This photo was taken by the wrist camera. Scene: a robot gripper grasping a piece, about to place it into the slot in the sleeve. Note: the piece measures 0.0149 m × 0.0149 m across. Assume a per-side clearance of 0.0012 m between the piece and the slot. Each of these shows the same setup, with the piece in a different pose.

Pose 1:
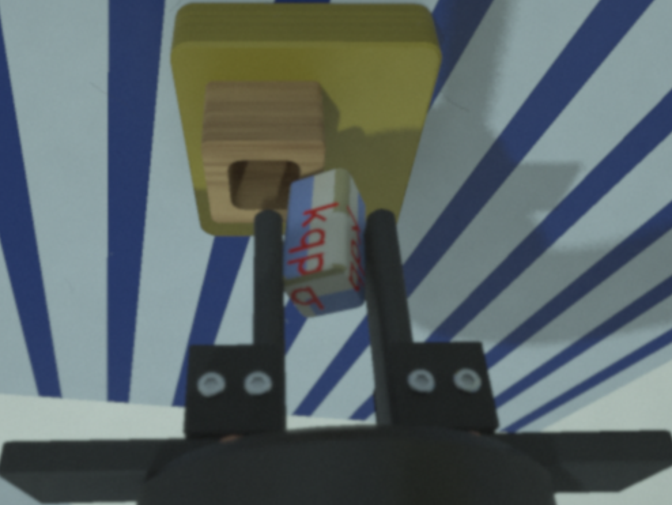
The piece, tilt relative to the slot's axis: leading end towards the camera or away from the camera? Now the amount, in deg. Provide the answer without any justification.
away, 7°
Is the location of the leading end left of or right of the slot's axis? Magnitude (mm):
right, 15.2 mm
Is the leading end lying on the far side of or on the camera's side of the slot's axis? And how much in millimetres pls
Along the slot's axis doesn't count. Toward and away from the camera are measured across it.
far side, 0.8 mm
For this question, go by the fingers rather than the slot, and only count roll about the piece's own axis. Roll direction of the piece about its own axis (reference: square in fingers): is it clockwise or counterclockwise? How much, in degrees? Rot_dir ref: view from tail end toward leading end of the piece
counterclockwise, 26°
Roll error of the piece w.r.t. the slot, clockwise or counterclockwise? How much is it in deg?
counterclockwise, 26°
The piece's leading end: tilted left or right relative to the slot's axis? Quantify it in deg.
right, 6°
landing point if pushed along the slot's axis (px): [327, 186]

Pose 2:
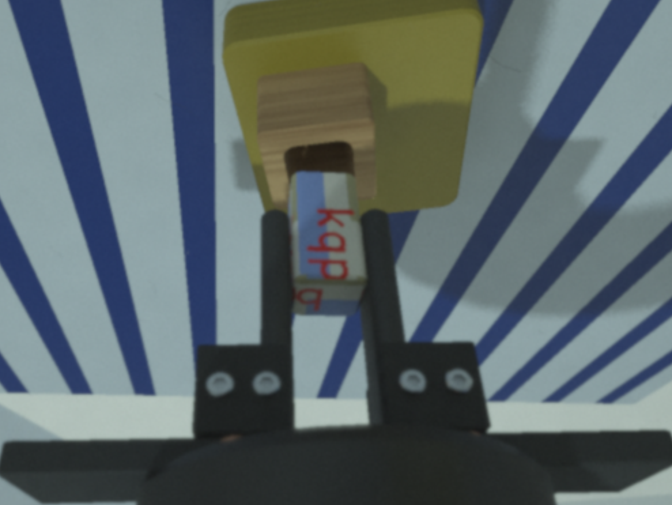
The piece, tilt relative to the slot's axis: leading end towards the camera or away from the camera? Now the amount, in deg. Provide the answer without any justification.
away, 3°
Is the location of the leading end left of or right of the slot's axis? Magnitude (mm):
left, 0.3 mm
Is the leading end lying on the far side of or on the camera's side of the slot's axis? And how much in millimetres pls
camera's side, 3.6 mm
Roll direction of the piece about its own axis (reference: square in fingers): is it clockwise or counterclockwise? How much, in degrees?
clockwise, 3°
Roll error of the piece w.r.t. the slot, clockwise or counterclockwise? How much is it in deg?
clockwise, 13°
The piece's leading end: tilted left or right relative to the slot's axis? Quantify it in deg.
0°
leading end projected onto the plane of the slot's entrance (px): [318, 158]

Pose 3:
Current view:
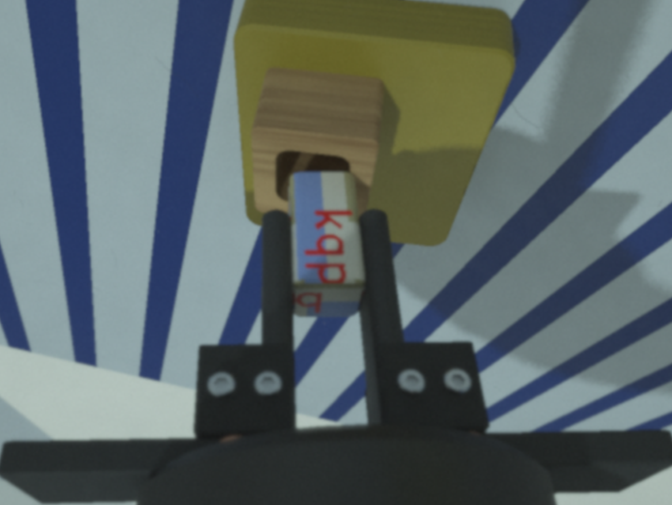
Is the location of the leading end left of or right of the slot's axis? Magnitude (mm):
right, 2.5 mm
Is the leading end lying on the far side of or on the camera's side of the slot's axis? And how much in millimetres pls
far side, 2.4 mm
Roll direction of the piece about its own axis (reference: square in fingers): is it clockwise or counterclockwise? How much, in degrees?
0°
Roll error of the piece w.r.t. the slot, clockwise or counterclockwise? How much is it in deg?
0°
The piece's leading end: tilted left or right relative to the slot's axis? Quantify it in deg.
left, 9°
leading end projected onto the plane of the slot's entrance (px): [321, 188]

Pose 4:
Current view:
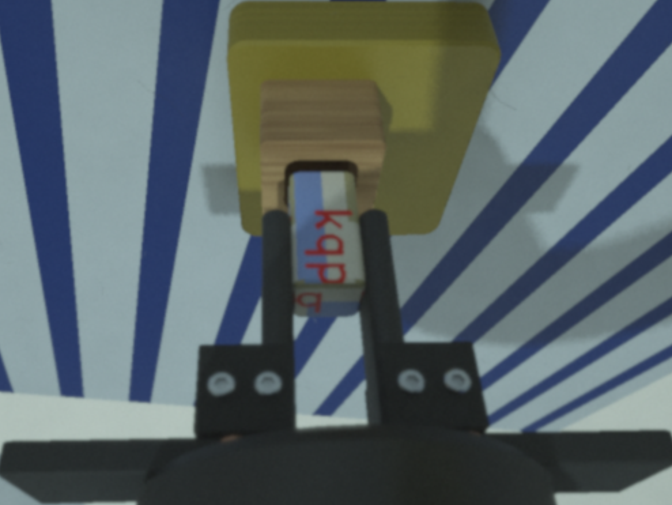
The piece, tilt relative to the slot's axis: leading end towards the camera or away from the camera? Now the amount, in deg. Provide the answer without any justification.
0°
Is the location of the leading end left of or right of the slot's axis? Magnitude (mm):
0.0 mm
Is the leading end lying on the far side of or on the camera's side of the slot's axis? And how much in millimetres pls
0.0 mm
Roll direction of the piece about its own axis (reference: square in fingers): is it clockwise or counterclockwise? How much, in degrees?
0°
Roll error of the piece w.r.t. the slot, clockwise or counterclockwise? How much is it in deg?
0°
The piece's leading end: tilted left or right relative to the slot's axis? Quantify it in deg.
0°
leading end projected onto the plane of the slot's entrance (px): [320, 186]

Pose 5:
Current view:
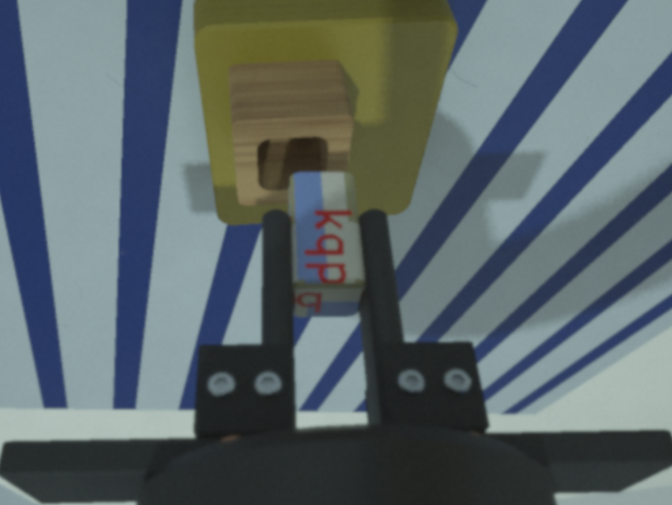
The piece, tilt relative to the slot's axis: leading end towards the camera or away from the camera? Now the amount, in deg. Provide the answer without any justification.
towards, 1°
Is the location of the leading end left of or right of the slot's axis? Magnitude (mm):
right, 5.7 mm
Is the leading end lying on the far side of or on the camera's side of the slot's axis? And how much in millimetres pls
far side, 0.9 mm
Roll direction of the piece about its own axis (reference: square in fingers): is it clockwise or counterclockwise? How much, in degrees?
0°
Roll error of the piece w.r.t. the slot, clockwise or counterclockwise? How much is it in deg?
0°
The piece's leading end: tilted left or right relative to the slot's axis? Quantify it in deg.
right, 4°
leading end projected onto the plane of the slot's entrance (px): [315, 163]

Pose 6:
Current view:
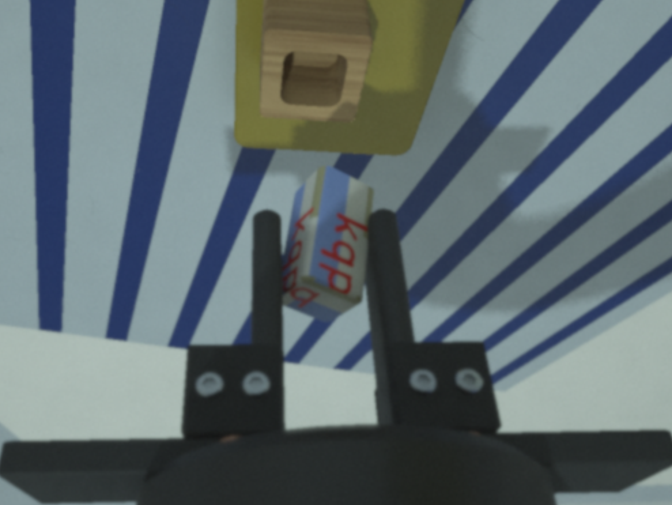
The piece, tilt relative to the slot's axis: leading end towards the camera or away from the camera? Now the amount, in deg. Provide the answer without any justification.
towards, 2°
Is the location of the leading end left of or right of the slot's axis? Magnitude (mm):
right, 3.2 mm
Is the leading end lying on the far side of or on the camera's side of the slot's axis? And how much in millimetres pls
camera's side, 0.1 mm
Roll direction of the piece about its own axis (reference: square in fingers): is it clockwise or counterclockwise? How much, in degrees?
clockwise, 28°
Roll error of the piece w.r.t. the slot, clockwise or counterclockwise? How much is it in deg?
clockwise, 24°
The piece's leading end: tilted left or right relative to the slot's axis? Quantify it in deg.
right, 10°
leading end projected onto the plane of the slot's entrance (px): [324, 78]

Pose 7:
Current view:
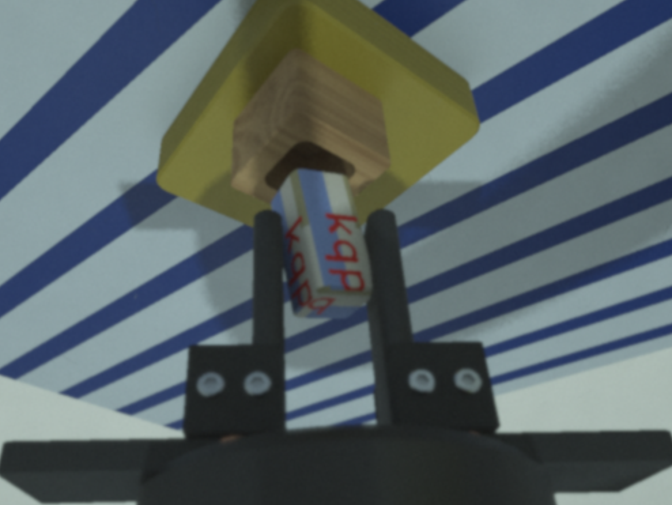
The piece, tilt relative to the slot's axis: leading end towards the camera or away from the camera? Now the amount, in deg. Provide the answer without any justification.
towards, 8°
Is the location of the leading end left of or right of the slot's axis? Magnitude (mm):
left, 0.4 mm
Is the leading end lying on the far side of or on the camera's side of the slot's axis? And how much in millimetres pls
far side, 2.0 mm
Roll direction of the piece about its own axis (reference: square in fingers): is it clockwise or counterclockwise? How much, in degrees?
clockwise, 24°
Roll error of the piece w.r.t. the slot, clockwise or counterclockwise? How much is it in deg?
counterclockwise, 11°
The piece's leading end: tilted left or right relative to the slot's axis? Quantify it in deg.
left, 8°
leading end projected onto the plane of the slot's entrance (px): [308, 181]

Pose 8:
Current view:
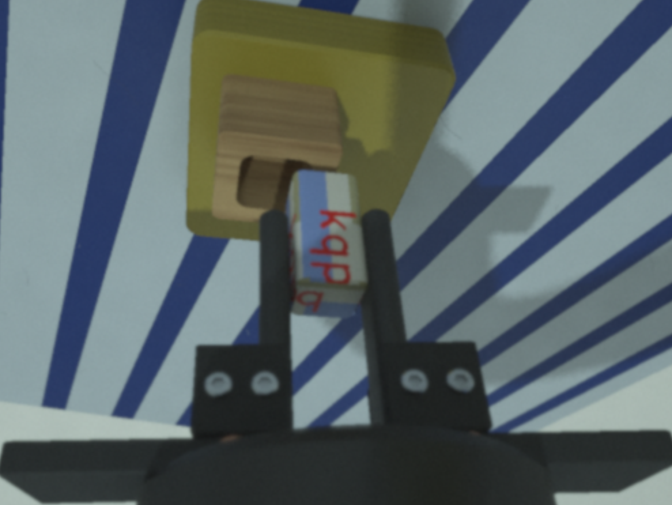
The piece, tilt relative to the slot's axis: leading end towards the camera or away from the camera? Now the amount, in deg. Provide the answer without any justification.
towards, 3°
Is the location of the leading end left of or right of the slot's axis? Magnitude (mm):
right, 11.0 mm
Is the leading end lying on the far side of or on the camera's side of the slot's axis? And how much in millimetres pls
far side, 0.8 mm
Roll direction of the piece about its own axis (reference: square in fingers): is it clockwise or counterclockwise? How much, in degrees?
clockwise, 8°
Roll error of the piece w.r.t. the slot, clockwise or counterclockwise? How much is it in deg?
counterclockwise, 1°
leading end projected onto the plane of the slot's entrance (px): [319, 185]
